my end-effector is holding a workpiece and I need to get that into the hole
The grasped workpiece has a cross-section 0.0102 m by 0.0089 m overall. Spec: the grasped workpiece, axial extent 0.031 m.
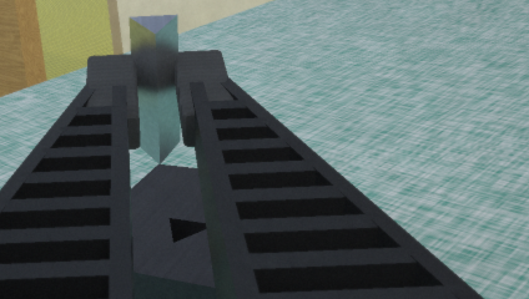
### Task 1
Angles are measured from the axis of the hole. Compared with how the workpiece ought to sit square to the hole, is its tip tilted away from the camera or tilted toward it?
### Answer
Away from the camera
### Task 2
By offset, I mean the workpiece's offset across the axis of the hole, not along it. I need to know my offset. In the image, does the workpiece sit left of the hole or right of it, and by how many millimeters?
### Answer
Left of it, 4.3 mm
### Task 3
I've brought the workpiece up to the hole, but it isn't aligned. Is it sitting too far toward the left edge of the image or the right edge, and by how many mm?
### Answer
The left edge, 4.3 mm
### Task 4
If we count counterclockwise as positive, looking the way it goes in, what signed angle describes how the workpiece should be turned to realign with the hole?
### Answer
-29°
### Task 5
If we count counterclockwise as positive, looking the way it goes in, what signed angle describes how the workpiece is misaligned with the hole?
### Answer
29°
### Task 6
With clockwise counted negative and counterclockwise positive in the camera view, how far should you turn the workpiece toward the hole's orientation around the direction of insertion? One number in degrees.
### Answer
-29°
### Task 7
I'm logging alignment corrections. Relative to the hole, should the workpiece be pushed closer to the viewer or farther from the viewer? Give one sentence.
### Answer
It should be pushed farther from the viewer.
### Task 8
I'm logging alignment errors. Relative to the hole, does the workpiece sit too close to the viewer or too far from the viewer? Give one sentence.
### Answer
It sits too close to the viewer.
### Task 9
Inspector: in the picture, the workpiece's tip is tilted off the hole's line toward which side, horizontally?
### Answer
Left
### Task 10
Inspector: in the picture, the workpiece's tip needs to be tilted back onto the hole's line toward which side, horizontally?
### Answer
Right
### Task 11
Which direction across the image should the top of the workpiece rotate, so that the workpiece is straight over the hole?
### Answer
Left
